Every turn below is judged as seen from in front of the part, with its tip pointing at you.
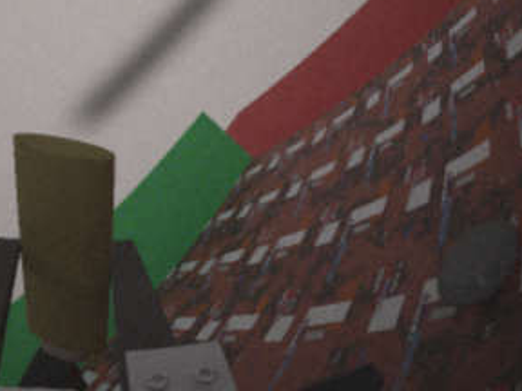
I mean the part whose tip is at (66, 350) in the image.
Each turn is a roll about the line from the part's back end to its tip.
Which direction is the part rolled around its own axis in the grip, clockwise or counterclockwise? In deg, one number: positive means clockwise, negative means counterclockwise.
-26.3
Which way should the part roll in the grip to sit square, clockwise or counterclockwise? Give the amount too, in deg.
clockwise, 26.3°
